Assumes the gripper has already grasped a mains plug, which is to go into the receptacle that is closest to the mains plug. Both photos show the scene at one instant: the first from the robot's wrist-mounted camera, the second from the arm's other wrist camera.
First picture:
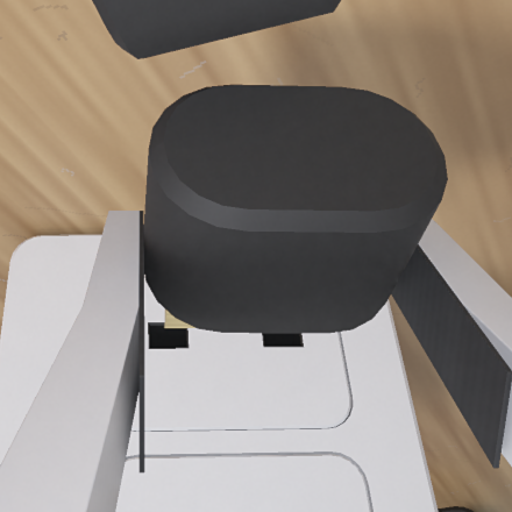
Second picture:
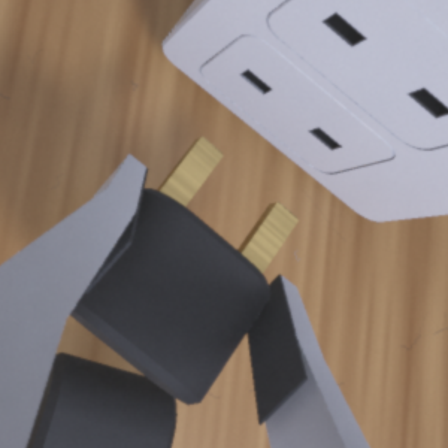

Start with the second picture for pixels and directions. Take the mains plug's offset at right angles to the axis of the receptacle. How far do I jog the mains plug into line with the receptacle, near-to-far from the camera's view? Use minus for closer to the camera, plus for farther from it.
+8.6 mm
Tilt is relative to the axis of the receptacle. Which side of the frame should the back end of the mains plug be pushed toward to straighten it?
Right
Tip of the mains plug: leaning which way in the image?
Right
